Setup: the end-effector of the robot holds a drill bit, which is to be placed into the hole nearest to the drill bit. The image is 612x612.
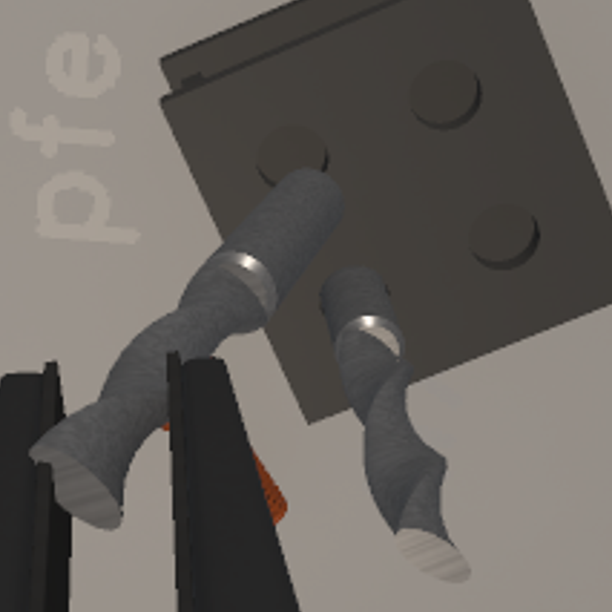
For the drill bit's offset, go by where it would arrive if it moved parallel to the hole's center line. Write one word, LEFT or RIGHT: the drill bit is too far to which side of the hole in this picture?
RIGHT

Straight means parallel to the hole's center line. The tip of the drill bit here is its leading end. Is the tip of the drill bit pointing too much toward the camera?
No

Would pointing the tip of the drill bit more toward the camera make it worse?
No

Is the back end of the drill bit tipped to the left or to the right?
left

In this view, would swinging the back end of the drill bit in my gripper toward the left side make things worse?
Yes

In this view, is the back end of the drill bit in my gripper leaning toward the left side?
Yes

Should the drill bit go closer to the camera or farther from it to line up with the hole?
Closer

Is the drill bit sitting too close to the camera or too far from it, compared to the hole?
Too far
